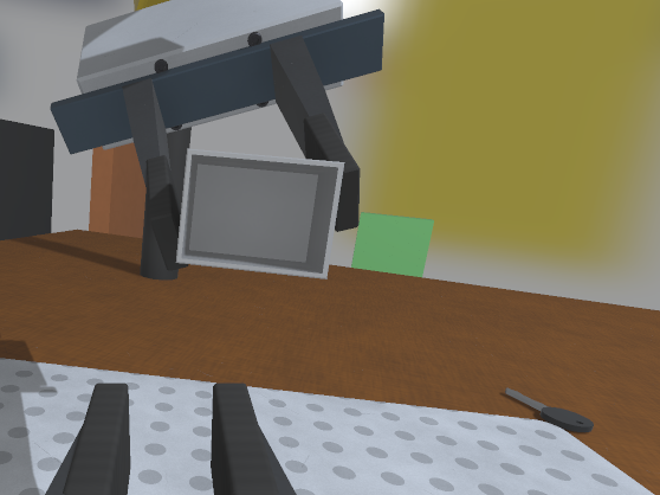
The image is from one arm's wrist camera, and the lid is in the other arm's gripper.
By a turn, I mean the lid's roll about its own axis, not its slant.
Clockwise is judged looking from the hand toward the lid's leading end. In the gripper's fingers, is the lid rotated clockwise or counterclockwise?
counterclockwise
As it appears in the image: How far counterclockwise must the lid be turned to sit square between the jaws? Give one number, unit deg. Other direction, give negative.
19
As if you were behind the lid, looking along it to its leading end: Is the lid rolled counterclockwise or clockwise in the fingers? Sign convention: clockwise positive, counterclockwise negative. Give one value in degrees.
-19
